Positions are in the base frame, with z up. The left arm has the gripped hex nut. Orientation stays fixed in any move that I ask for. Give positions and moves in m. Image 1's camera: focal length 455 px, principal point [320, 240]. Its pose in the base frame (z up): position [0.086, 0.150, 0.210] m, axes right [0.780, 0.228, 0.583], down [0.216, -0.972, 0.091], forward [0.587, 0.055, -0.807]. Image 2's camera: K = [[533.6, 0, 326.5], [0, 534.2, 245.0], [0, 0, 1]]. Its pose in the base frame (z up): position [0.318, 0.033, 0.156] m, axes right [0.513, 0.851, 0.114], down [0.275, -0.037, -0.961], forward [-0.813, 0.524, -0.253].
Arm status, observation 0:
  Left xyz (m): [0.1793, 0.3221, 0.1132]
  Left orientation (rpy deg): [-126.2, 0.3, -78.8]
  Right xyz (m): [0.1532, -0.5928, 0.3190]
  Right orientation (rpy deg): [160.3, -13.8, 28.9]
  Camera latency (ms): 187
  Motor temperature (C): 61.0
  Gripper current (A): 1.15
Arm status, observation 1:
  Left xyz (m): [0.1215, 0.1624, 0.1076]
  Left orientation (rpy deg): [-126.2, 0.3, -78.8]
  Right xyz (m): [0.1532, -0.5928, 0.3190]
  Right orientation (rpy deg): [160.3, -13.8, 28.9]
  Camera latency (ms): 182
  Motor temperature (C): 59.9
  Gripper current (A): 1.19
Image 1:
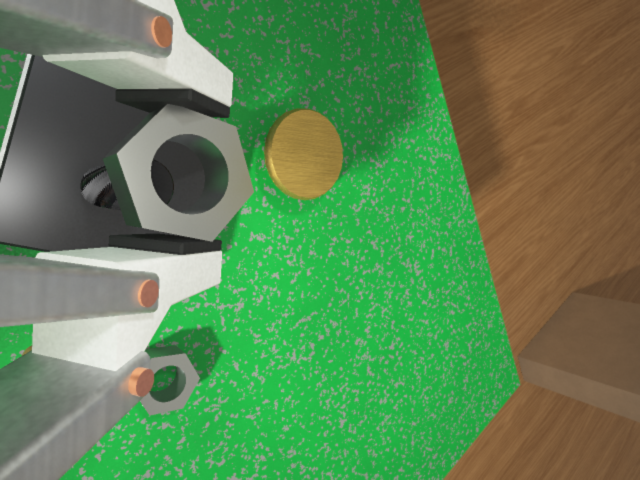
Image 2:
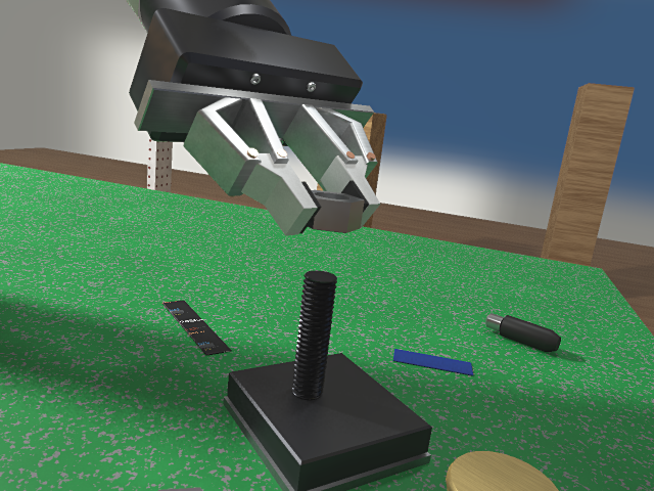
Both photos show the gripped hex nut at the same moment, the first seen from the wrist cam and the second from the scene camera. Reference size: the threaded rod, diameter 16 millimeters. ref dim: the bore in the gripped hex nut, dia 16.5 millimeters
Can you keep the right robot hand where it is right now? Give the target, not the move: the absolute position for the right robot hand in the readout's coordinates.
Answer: [0.1532, -0.5928, 0.3190]
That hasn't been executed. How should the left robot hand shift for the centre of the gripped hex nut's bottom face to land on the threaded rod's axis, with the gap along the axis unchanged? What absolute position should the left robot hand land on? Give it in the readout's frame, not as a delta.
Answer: [0.1228, 0.1608, 0.1076]
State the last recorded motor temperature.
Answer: 59.9 C
